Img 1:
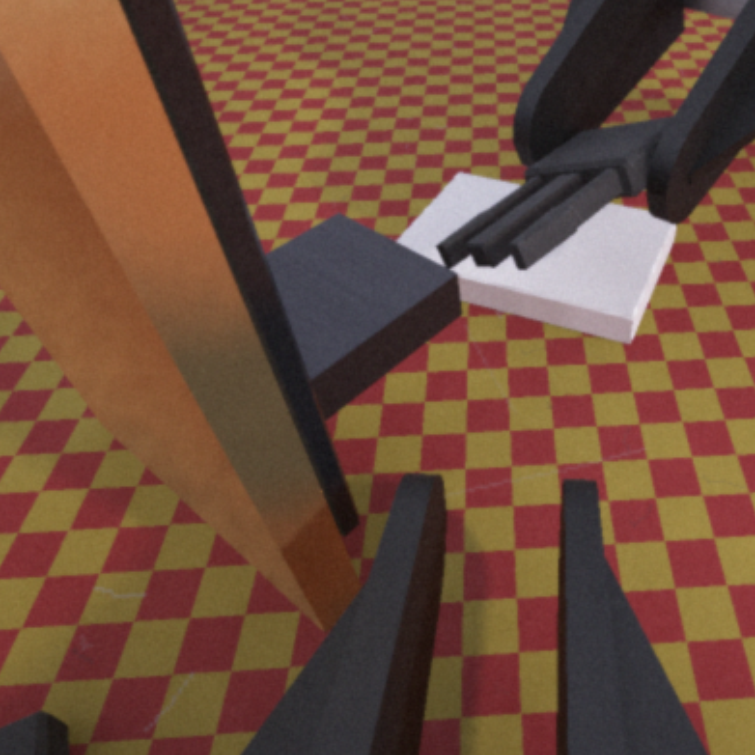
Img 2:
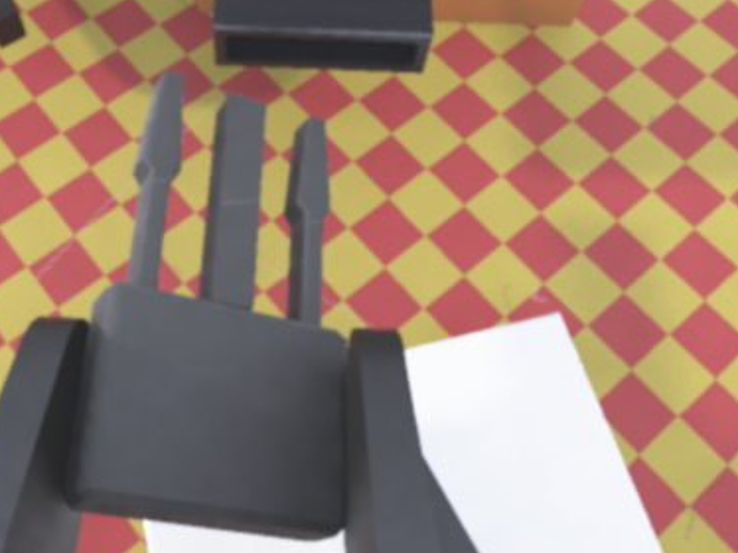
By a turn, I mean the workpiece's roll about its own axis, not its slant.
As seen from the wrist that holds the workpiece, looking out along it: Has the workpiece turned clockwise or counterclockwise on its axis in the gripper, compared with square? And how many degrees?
25 degrees clockwise

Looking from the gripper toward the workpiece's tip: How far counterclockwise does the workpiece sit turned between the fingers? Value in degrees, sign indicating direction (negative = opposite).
-25

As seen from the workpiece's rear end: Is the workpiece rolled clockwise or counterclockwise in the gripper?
Clockwise

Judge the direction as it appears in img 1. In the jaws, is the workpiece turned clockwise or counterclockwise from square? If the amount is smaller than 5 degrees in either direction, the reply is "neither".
Counterclockwise
